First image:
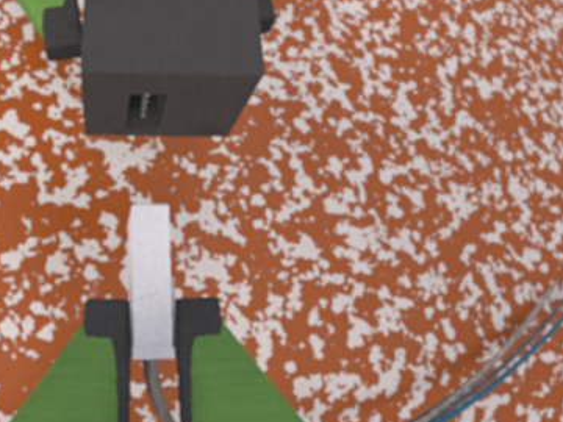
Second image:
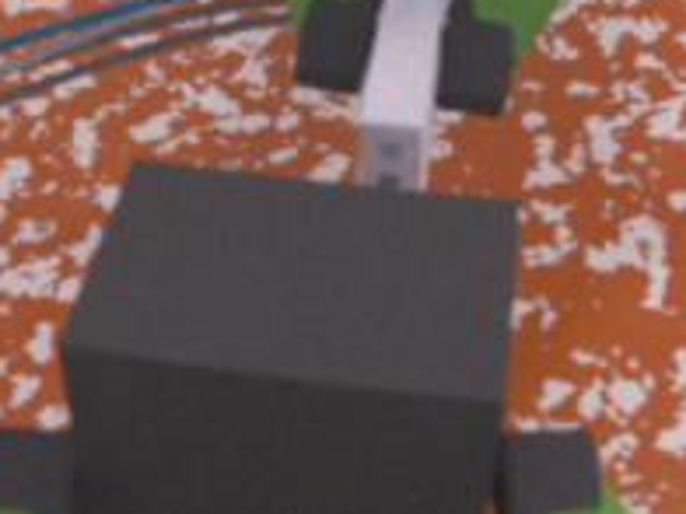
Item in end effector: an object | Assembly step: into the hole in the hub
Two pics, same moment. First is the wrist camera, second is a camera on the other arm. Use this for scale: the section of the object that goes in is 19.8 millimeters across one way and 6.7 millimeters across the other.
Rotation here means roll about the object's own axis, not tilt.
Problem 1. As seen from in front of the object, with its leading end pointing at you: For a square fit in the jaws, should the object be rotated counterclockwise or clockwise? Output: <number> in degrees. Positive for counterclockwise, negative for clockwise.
-4
